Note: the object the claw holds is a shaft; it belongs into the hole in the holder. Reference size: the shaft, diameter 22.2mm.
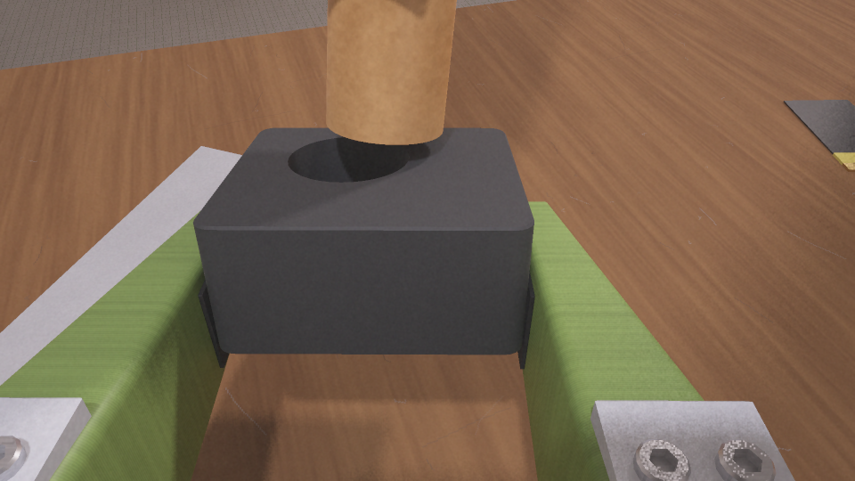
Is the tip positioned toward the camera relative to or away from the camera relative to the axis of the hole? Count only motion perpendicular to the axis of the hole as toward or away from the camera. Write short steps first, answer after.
Tip at (385, 125), hole at (349, 157)
Gap along the axis ≈ 4.6 mm
Pushed straight in, it lands at (385, 148)
Its miss has a component of 7.9 px away from the camera
Scale that way ≈ 1.92 px/mm
Offset = 7.9 / 1.92 = 4.1 mm
So: Away
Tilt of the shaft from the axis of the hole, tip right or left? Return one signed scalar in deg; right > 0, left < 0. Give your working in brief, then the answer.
Tip at (385, 125)
20 mm back along its center line: (391, 15)
If it were straight, that would be at (381, 15)
The difference has a component of 10.5 px right
At about 5.72 px/mm, that's 10.5 / 5.72 = 1.8 mm
Its back end leans asin(1.8 / 20) = 5° that way, so its tip points left
So: -5
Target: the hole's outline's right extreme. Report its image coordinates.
(408, 155)
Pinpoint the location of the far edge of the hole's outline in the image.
(349, 136)
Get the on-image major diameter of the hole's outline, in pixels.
121 px
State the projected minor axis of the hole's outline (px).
45 px
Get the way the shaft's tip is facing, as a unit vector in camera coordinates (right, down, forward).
[-0.09, 0.89, 0.45]
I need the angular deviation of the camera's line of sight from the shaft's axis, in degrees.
73°
